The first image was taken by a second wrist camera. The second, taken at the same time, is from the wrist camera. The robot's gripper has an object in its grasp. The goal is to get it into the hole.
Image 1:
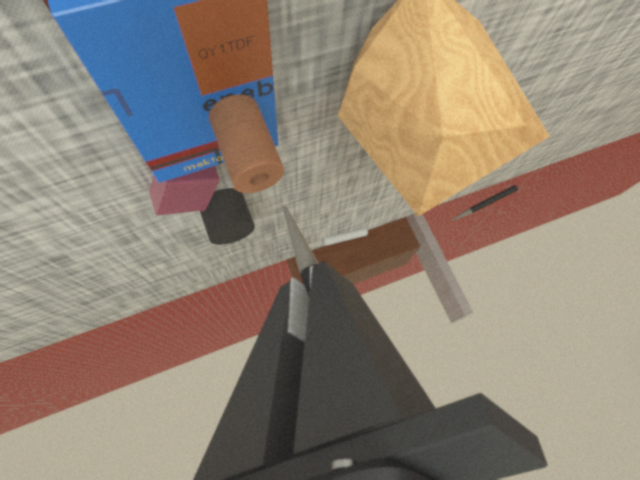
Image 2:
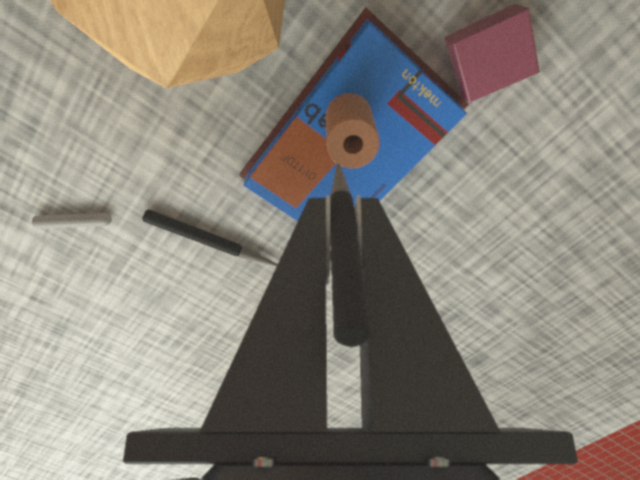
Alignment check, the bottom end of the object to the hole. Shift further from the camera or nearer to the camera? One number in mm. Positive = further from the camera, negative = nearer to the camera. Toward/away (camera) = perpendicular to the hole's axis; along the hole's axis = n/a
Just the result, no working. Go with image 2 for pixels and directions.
-0.2
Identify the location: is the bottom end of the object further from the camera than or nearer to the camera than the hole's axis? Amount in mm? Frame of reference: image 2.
Further, 0.2 mm
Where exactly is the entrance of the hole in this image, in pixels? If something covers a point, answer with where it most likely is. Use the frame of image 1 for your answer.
[259, 179]
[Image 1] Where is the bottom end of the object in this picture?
[284, 206]
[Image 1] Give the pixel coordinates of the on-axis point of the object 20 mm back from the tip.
[305, 259]
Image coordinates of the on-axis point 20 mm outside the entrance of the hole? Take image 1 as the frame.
[279, 228]
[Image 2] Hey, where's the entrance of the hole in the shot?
[353, 144]
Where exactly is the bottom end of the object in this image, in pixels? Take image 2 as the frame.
[338, 165]
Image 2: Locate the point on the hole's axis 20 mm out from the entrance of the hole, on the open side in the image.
[357, 169]
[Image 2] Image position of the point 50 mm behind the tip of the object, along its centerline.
[345, 257]
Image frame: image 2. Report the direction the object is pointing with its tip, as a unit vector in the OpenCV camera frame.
[0.00, -0.57, 0.82]
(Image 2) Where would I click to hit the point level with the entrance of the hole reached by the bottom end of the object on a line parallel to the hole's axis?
[336, 147]
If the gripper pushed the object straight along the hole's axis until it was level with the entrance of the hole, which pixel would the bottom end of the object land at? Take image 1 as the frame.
[269, 169]
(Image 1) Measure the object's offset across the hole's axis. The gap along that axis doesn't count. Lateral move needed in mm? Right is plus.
-4.4 mm
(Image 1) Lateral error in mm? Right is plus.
4.4 mm
